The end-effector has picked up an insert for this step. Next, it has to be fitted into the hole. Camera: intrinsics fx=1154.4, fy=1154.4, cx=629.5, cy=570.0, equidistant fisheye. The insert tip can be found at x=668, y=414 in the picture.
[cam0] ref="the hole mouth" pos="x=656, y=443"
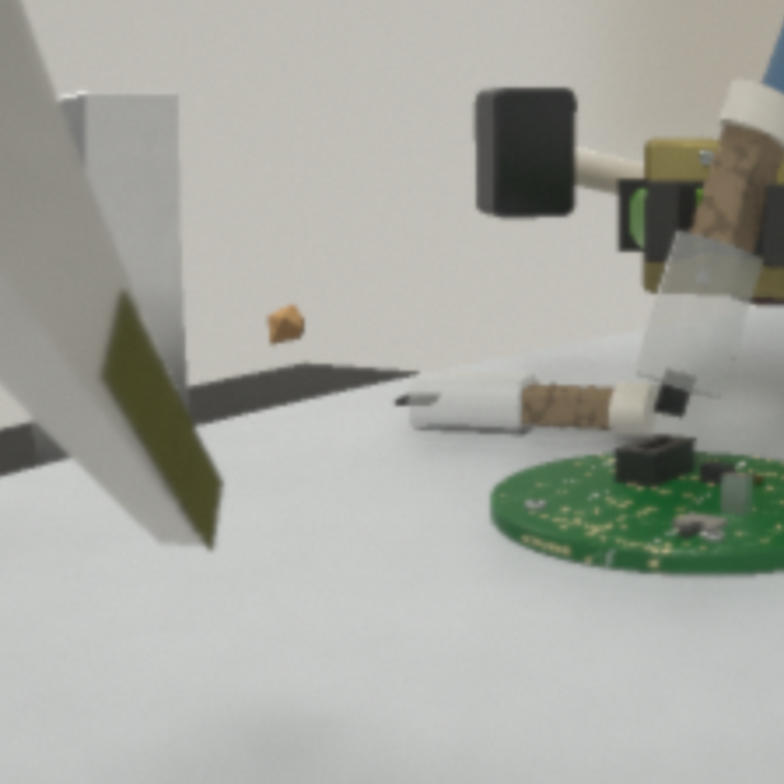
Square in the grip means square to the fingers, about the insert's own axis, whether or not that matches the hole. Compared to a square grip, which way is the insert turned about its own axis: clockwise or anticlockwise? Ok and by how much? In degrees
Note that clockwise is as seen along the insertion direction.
Unclear from this view: probably between 27 deg clockwise and 3 deg anticlockwise. I'd look again from closer, or from another side.

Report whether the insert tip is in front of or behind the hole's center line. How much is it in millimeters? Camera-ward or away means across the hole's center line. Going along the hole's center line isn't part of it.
Can't tell exactly from this view: probably between 7 mm in front and 9 mm behind. A closer look or another angle would help.

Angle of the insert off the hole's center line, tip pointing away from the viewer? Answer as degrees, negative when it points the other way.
-6

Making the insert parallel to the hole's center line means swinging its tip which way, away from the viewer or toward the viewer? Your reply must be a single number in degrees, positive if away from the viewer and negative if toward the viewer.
6

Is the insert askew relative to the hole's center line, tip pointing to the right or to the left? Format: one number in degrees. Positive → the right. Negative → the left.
-16

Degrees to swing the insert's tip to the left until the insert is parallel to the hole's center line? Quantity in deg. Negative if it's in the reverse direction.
-16

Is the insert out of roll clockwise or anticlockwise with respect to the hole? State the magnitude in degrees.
Can't tell exactly from this view: probably between 17 deg clockwise and 13 deg anticlockwise. A closer look or another angle would help.
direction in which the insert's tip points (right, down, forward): [-0.29, 0.93, 0.20]
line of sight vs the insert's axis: 86 deg
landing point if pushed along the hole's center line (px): x=667, y=443
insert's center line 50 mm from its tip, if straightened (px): x=673, y=191
